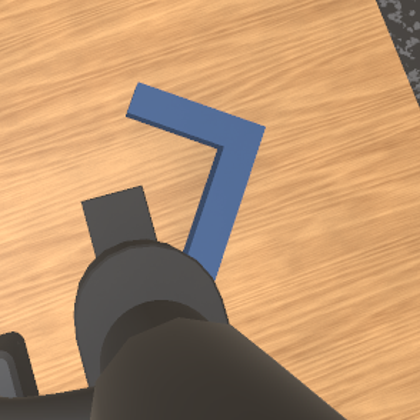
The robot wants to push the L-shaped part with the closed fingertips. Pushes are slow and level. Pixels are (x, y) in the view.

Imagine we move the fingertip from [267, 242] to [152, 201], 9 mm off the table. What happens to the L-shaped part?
It slides, and turns clockwise by about 45° (seen from above).
